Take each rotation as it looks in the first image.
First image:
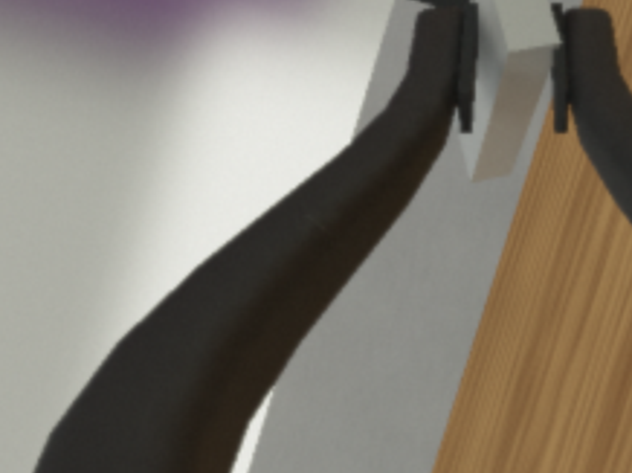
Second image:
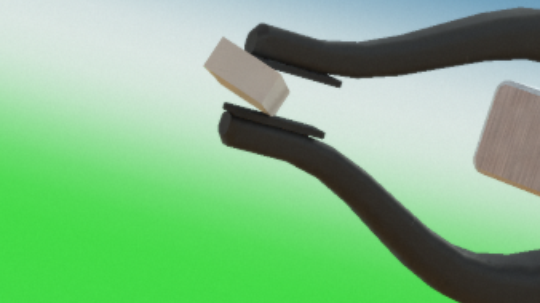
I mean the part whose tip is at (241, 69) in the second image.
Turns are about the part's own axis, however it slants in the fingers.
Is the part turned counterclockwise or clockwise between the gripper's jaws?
counterclockwise

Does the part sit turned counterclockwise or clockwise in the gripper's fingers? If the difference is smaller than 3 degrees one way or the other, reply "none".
counterclockwise

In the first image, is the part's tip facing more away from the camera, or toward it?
away
